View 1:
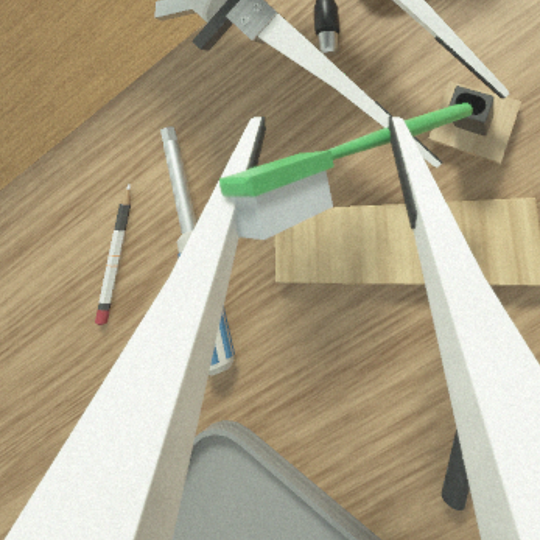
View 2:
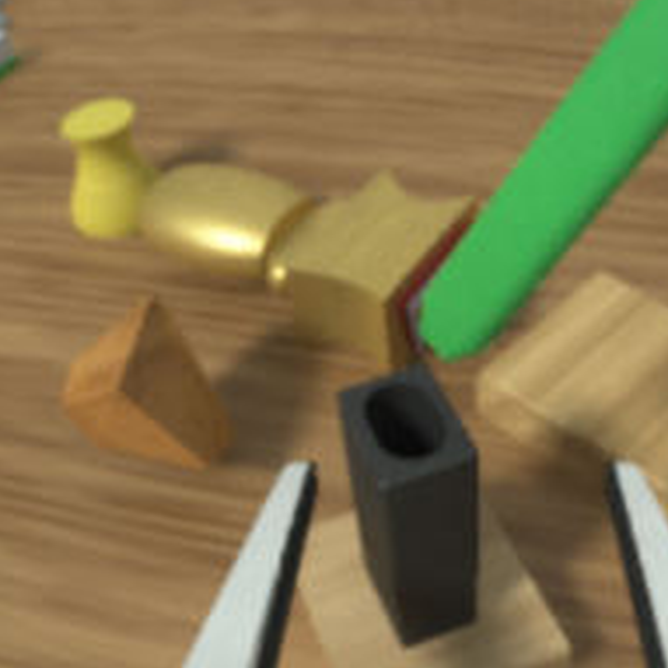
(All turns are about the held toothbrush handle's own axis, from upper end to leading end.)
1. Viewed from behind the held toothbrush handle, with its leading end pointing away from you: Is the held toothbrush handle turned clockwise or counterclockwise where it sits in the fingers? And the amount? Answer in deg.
Counterclockwise, 15°

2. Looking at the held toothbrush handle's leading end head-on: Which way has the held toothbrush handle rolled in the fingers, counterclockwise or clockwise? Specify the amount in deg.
Clockwise, 15°

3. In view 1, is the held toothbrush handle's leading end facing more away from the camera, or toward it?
Away

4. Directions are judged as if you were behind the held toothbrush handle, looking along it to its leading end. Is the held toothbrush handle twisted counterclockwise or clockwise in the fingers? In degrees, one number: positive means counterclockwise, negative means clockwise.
15
